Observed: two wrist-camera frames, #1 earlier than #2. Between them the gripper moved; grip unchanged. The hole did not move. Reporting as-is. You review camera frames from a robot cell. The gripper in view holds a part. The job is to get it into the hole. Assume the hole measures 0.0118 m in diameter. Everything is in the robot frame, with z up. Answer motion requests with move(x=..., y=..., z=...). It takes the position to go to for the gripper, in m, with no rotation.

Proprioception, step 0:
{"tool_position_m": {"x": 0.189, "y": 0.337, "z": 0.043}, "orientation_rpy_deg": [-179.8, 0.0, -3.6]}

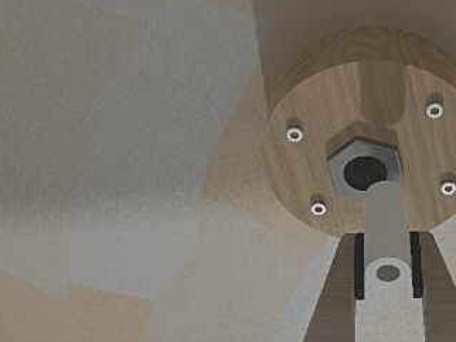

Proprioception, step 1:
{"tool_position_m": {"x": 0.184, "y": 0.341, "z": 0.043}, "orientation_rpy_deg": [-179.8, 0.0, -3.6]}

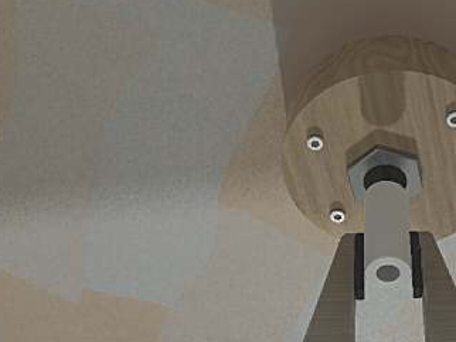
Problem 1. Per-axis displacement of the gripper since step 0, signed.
{"x": -0.005, "y": 0.004, "z": 0.000}
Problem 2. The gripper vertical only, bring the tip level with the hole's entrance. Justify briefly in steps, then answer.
Now at {"x": 0.184, "y": 0.341, "z": 0.043}
Move by {"x": 0.000, "y": 0.000, "z": -0.007}
x: 0.184 + 0.000 = 0.184
y: 0.341 + 0.000 = 0.341
z: 0.043 - 0.007 = 0.036
=> move(x=0.184, y=0.341, z=0.036)
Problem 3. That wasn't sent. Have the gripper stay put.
move(x=0.184, y=0.341, z=0.043)
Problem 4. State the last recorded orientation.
[-179.8, 0.0, -3.6]
